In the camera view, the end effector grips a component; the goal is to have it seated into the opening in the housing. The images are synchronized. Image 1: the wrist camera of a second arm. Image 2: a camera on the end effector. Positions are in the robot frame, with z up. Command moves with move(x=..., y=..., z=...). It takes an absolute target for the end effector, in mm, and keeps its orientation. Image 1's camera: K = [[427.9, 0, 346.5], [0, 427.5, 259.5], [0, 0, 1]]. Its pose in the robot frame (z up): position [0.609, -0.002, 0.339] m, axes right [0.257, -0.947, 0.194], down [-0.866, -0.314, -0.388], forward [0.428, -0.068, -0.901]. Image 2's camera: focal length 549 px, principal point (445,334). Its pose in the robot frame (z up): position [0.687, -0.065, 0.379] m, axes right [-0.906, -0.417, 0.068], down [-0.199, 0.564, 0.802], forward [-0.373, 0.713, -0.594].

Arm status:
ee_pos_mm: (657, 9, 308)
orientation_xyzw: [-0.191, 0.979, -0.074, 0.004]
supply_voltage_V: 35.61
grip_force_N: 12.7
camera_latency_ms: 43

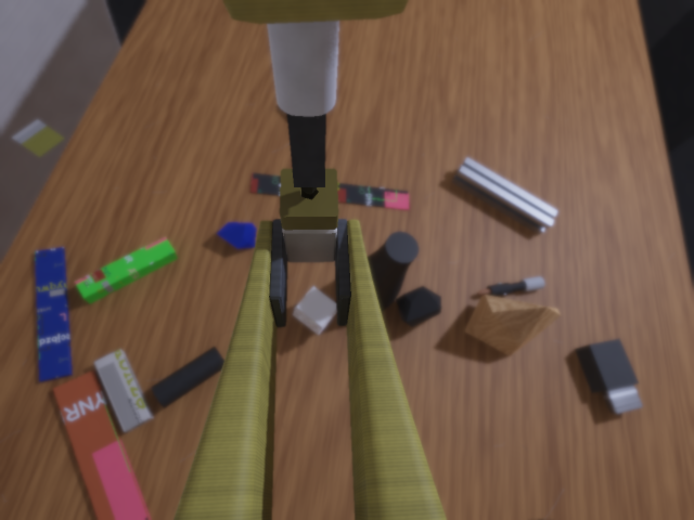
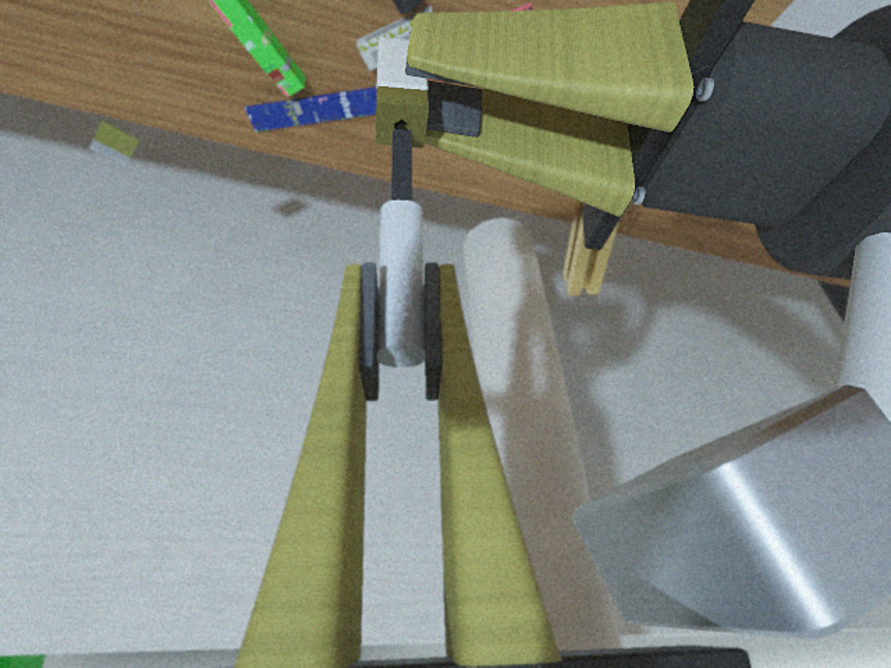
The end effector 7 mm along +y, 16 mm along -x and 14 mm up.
move(x=641, y=16, z=322)
